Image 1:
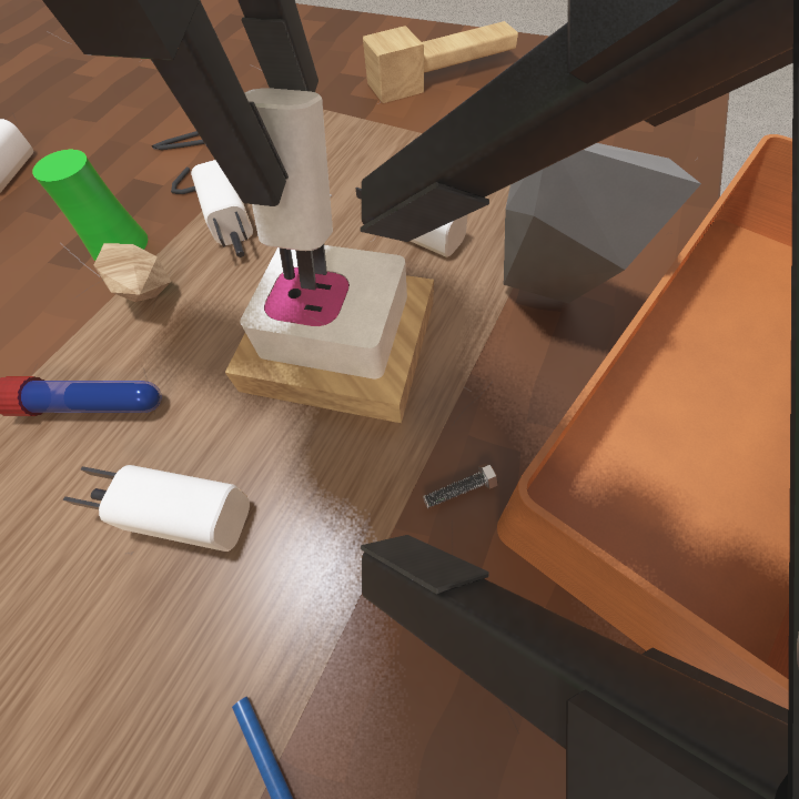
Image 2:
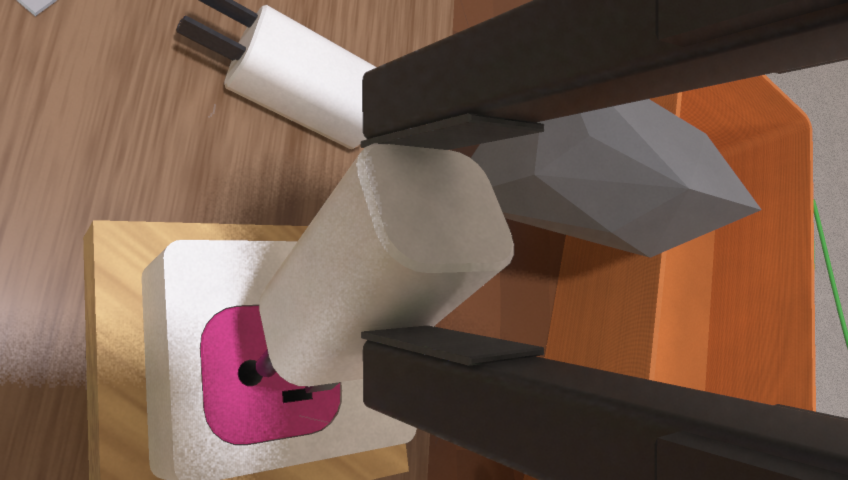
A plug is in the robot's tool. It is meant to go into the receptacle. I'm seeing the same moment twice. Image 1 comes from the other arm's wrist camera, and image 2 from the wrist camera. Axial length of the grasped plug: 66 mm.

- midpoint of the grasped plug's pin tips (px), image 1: (302, 279)
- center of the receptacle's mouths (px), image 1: (307, 295)
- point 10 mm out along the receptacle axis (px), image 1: (301, 279)
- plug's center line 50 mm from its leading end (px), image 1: (284, 150)
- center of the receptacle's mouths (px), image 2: (274, 370)
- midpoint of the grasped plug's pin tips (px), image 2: (290, 364)
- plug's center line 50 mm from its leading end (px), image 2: (393, 254)
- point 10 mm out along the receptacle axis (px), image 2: (291, 366)
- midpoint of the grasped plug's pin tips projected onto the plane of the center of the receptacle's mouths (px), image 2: (275, 368)
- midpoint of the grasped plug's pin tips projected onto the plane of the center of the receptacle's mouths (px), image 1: (307, 294)

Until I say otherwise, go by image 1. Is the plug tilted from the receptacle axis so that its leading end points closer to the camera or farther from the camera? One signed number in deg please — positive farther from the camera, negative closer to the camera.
-14

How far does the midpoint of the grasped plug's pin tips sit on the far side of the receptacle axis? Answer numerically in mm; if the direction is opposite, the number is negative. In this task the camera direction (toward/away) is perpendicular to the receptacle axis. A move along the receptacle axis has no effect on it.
0

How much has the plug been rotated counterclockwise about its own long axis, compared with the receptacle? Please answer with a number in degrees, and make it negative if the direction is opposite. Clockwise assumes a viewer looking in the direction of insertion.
1

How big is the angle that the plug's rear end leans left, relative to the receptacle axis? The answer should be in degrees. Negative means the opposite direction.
-9

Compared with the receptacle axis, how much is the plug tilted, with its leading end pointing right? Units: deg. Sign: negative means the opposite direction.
-9
